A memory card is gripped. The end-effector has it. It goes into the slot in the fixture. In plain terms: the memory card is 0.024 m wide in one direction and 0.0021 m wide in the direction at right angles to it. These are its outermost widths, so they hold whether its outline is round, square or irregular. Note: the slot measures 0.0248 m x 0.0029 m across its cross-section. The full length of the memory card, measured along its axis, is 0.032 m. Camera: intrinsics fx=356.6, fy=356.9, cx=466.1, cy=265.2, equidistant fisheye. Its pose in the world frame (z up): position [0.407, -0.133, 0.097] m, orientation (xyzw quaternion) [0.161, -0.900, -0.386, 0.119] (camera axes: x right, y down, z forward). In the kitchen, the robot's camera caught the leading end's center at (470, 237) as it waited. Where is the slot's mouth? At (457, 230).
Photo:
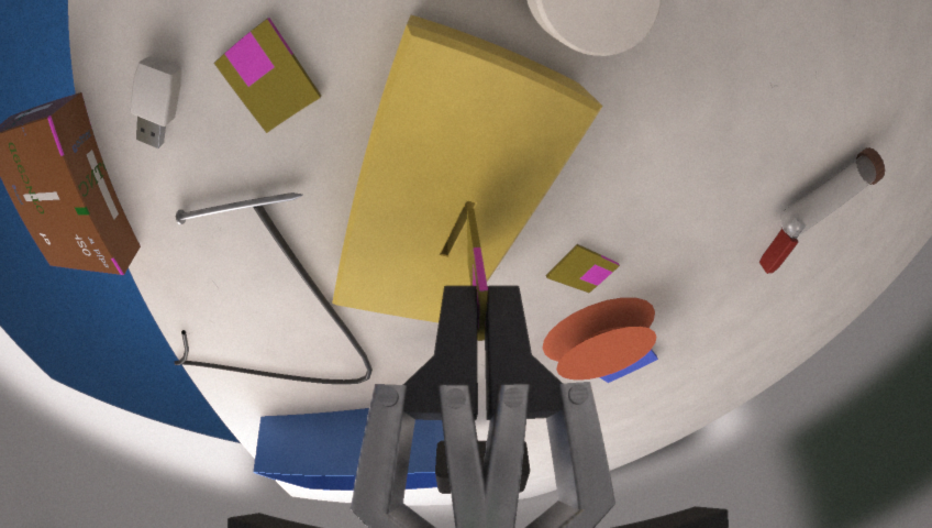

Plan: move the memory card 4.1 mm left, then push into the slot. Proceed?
Not yet. Roll the memory card 23° clockwise, as seen from its tail end. Then make that move, and slide it straight in.
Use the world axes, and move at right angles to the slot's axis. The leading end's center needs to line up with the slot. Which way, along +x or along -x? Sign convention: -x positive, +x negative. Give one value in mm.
-3.8
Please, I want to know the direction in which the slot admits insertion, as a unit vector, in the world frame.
[0.00, 0.00, -1.00]
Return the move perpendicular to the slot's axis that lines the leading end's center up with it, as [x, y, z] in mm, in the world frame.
[3.8, 1.5, 0.0]
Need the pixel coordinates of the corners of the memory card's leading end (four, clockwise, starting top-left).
(466, 208), (473, 207), (473, 262), (467, 262)
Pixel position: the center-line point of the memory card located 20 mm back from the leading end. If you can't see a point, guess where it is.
(477, 283)
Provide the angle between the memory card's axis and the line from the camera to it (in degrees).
43
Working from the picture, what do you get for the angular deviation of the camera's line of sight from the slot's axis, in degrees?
42
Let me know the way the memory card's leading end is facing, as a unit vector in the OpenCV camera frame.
[-0.09, -0.73, 0.68]
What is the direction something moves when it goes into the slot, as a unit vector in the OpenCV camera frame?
[-0.09, -0.73, 0.67]
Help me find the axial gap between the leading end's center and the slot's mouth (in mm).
3.5
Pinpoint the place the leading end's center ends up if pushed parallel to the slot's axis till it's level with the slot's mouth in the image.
(469, 229)
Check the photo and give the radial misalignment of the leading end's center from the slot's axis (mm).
4.1
